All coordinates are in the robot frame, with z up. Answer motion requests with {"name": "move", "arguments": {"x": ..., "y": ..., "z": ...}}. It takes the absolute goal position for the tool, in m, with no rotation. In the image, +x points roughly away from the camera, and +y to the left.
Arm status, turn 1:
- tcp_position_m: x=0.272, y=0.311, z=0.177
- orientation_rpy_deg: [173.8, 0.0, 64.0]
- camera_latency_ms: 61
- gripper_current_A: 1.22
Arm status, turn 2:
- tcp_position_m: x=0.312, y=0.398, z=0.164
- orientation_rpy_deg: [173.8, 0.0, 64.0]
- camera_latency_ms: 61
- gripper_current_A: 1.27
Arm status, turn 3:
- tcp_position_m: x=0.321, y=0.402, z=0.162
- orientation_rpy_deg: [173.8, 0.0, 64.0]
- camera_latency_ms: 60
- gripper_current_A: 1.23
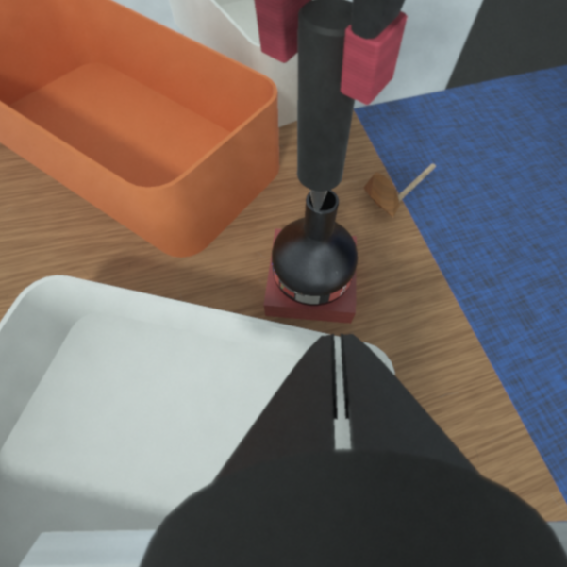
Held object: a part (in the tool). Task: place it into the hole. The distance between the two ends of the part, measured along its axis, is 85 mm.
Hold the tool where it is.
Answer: {"name": "move", "arguments": {"x": 0.321, "y": 0.402, "z": 0.162}}
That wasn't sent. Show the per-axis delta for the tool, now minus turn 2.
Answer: x=0.009, y=0.004, z=-0.002
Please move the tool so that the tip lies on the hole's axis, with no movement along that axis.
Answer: {"name": "move", "arguments": {"x": 0.328, "y": 0.400, "z": 0.162}}
